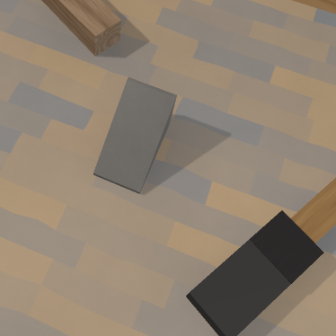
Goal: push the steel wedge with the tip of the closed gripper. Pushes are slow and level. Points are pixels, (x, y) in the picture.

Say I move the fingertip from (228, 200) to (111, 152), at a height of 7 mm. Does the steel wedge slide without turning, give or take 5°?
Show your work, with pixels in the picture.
In the picture, it goes mostly left.
The center of mass is at (137, 130). Projected to the push's height, it's at (137, 135).
The push's line passes below the center of mass.
Pushing left, below the center of mass, turns it clockwise.
Answer: No
